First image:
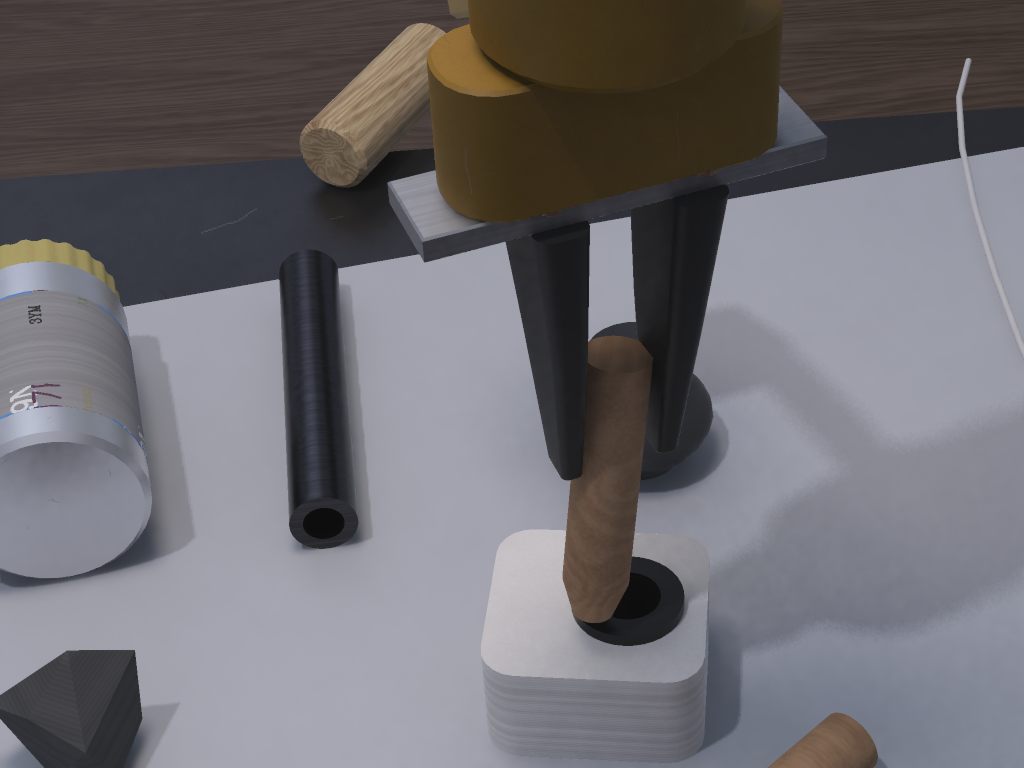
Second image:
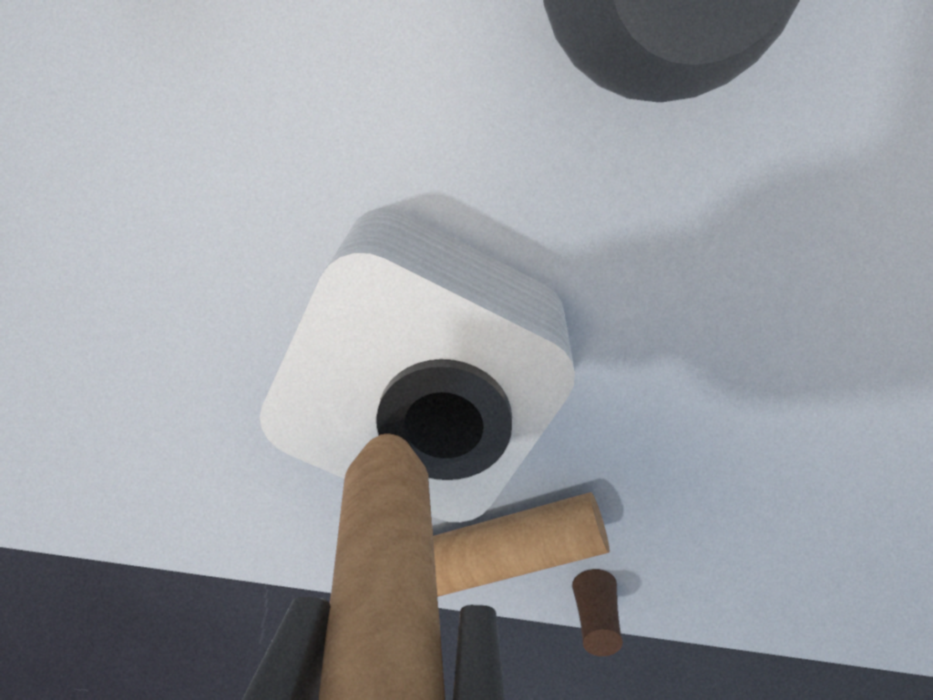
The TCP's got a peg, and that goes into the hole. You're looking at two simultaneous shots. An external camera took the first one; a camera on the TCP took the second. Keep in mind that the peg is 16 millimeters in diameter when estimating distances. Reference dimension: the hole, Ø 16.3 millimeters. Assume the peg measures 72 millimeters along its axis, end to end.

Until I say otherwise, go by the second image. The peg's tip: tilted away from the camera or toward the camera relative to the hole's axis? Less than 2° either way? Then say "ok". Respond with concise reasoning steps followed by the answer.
If it were straight, the peg would be seen about 38° from end-on
It's seen about 33° from end-on
Its tail end leans 38 - 33 = 5° toward the camera, so its tip points away from the camera
=> Away
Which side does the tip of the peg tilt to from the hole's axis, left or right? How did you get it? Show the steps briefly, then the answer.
Tip at (387, 455)
50 mm back along its center line: (383, 654)
If it were straight, that would be at (332, 673)
The difference has a component of 46.3 px right
At about 7.25 px/mm, that's 46.3 / 7.25 = 6.4 mm
Its tail end leans asin(6.4 / 50) = 7° that way, so its tip points left
=> Left
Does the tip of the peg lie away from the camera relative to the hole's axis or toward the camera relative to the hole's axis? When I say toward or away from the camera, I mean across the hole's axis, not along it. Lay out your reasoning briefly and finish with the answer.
The second image: tip at (387, 455), hole at (443, 426)
The first image: tip at (592, 610), hole at (627, 595)
Let g be the gap along the axis, d the offset away from the second image's camera, and s the offset to the right in the second image
s ≈ -10.1 mm
In the second image it looks 7.4 mm out along the axis: 0.57 g + 0.82 d + 0.05 s = 7.4
In the first image it looks -3.3 mm out along the axis: 0.71 g - 0.69 d + 0.14 s = -3.3
Solving: g = 4.0 mm, d = 6.9 mm
=> Away
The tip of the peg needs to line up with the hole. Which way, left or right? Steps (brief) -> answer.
Tip at (387, 455), hole at (443, 426)
Gap along the axis ≈ 4.0 mm
Pushed straight in, it lands at (390, 443)
Its miss has a component of 49.3 px left
Scale that way ≈ 4.86 px/mm
Offset = 49.3 / 4.86 = 10.1 mm
=> Right
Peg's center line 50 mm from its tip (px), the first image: (609, 438)
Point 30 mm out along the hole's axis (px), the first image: (625, 505)
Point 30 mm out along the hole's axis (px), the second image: (429, 529)
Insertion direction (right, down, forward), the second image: [0.05, -0.47, 0.88]
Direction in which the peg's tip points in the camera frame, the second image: [-0.10, -0.41, 0.91]
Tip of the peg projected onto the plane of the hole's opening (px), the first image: (593, 621)
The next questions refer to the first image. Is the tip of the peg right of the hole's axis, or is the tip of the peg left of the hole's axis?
Left
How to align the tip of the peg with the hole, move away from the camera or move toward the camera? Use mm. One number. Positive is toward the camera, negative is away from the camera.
-8.6
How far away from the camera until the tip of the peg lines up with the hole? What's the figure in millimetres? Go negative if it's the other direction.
8.6
